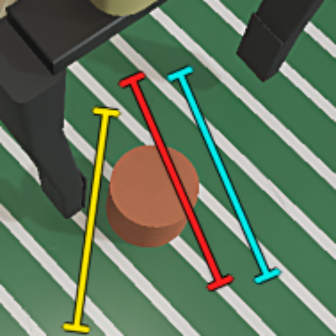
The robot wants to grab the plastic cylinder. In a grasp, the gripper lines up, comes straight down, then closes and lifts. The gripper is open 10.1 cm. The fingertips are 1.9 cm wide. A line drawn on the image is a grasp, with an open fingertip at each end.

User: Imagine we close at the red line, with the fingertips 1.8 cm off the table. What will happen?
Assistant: It's held firmly, and lifts cleanly.
